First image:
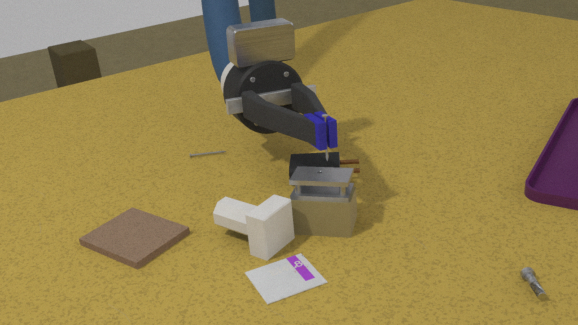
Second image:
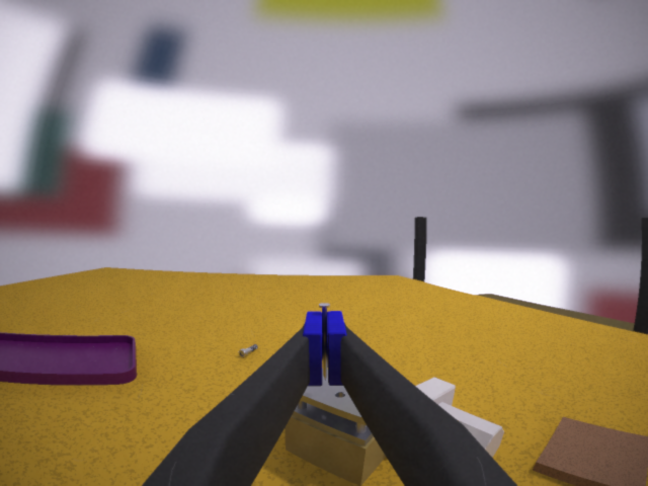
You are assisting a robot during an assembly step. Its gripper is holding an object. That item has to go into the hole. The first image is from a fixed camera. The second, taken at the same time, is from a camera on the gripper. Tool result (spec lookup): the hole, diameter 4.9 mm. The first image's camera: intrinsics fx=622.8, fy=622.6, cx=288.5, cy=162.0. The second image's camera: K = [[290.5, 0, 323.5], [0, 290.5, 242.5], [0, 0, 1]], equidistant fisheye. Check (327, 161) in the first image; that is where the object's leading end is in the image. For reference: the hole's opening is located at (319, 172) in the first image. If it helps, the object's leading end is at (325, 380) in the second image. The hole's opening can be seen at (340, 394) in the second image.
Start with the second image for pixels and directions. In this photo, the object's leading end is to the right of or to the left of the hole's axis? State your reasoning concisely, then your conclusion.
Tip at (325, 380), hole at (340, 394)
Gap along the axis ≈ 8.2 mm
Pushed straight in, it lands at (325, 394)
Its miss has a component of 14.5 px left
Scale that way ≈ 2.06 px/mm
Offset = 14.5 / 2.06 = 7.0 mm
Answer: Left
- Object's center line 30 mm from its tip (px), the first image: (325, 125)
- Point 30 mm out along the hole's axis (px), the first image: (317, 136)
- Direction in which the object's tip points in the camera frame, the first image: [0.07, 0.93, 0.37]
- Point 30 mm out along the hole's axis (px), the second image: (340, 339)
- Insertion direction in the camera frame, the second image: [0.01, 1.00, 0.06]
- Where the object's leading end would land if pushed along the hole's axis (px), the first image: (327, 170)
